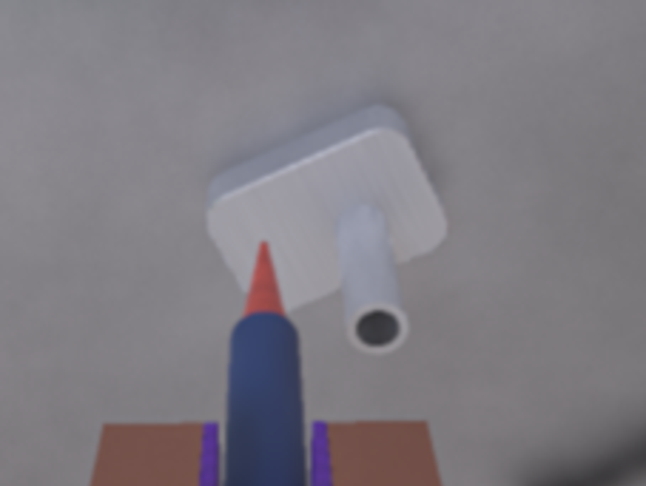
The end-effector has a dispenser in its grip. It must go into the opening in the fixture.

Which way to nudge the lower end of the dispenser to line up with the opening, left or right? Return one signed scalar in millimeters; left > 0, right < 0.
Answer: -18.3

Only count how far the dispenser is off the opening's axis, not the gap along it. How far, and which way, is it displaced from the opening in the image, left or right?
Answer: 18.3 mm left

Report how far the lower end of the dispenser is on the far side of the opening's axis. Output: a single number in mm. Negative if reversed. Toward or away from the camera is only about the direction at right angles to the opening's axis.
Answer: -23.3

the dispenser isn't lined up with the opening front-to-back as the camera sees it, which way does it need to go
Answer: back, away from the camera

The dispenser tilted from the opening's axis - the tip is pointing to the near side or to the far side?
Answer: Far side

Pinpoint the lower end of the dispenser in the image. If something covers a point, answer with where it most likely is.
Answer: (264, 244)

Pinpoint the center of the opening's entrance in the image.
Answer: (377, 328)

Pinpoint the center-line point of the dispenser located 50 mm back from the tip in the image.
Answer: (265, 418)

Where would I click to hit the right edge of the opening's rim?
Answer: (400, 326)

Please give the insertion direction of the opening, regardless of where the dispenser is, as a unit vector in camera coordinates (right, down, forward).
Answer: [0.00, -0.40, 0.92]

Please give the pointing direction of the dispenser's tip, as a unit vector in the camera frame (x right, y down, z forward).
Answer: [0.00, -0.32, 0.95]

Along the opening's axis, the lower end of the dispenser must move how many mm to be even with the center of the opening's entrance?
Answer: 6.3 mm

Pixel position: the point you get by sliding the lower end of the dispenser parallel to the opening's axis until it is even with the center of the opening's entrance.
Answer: (263, 226)
